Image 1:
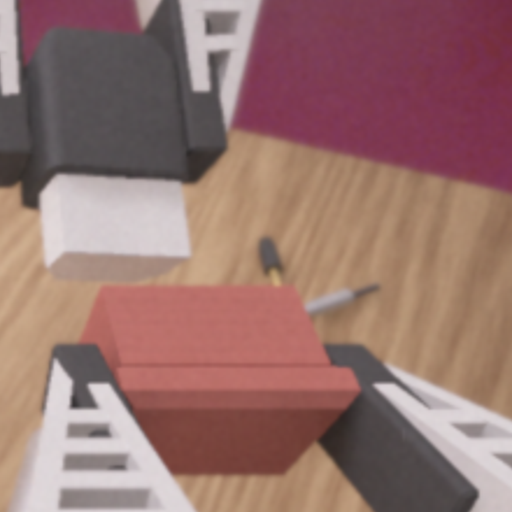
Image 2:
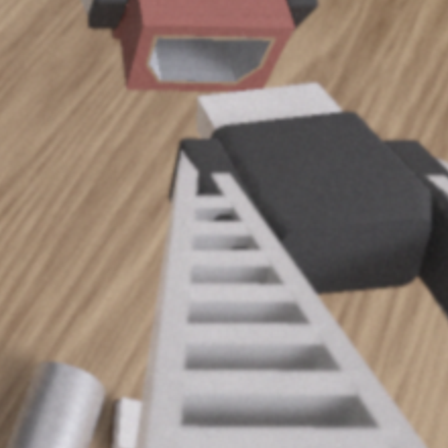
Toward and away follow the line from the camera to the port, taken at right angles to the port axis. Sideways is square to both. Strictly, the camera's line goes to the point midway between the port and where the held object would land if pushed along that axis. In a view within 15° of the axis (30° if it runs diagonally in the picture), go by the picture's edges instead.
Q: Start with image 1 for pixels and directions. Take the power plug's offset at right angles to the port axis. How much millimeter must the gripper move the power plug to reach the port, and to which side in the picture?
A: 7.6 mm to the right

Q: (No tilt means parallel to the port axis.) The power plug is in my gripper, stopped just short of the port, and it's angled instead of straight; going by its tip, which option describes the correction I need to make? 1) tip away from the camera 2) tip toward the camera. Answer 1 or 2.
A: 2

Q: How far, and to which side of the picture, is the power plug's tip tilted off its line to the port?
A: 9° to the left

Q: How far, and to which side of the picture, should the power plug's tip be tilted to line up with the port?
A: 9° to the right
